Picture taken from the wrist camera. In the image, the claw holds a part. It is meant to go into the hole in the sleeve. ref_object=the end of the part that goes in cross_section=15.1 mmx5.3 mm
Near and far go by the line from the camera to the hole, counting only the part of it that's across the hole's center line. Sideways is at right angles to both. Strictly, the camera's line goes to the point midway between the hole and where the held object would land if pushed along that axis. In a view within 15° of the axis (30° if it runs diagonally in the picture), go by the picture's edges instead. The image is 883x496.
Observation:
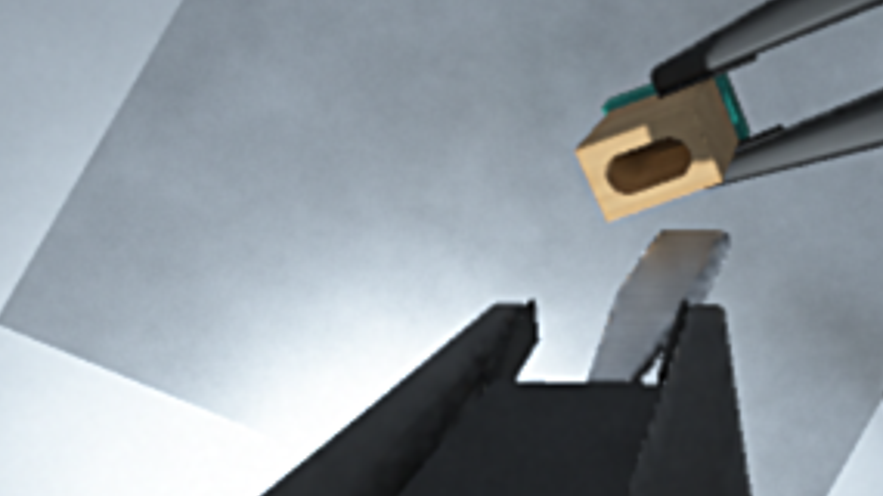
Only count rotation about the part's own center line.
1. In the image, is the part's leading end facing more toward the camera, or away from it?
Away
